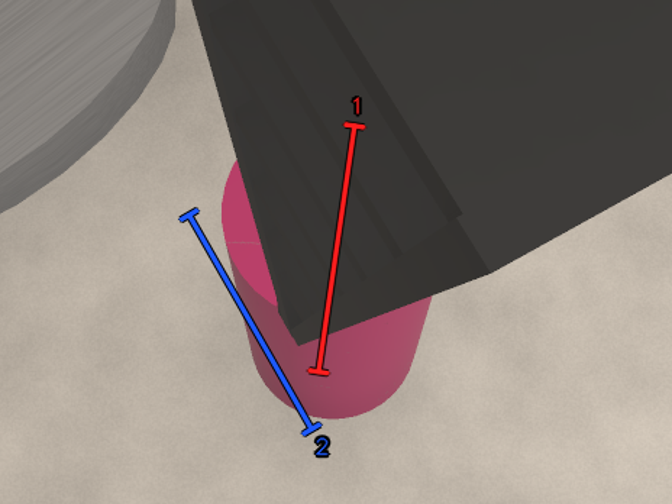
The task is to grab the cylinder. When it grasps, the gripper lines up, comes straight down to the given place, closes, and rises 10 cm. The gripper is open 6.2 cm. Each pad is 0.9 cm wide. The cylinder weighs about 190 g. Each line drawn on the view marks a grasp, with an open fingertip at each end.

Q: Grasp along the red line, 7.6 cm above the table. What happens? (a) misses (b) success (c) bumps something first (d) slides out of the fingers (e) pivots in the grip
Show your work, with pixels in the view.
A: Open fingertips: (318, 371) and (354, 125)
Way in: clear.
The fingers overlap it by 3.5 cm from their tips.
Width at the pads: 4.8 cm
Once gripped, the pads press on it head-on.
Weight: about 190 g
Center of mass: (334, 284), 0.0 cm horizontally from the middle of where it's gripped
The pads can hold that.
Answer: b
